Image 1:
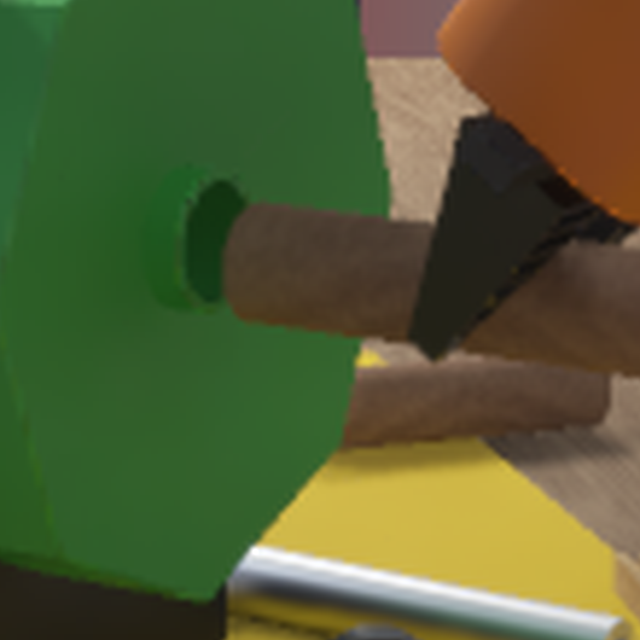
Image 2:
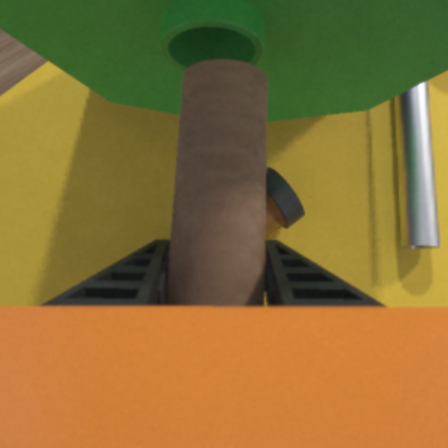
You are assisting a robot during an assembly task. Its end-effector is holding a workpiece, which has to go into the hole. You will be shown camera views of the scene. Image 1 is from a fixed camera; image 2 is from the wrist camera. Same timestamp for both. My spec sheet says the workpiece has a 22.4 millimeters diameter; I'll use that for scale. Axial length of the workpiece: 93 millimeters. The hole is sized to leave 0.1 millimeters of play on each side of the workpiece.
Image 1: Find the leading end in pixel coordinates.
[256, 261]
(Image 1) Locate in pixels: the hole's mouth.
[216, 241]
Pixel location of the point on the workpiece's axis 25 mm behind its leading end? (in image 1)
[372, 277]
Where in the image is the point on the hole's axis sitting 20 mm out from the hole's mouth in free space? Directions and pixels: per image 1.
[309, 253]
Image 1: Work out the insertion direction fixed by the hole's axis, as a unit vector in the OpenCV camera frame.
[-0.86, -0.09, 0.50]
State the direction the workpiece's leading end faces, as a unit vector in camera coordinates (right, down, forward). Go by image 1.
[-0.85, -0.10, 0.52]
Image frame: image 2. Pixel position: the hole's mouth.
[212, 51]
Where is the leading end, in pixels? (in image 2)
[225, 80]
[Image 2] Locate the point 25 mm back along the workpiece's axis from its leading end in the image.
[221, 172]
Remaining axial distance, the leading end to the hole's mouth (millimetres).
6.3 mm
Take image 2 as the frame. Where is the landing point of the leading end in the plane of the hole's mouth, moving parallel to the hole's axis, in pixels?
[225, 59]
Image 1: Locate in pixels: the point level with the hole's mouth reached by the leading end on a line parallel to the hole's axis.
[227, 258]
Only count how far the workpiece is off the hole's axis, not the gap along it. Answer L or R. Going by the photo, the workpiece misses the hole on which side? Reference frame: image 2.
R
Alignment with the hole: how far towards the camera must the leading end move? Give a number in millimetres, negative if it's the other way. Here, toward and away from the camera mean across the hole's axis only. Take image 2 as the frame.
3.8
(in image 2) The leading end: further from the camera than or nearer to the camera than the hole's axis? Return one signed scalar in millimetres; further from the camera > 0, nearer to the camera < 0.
3.8
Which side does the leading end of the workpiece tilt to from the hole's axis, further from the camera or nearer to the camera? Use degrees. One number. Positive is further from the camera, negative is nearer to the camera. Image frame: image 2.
0
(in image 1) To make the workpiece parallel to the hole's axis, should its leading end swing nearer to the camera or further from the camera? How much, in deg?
Nearer, 1 deg
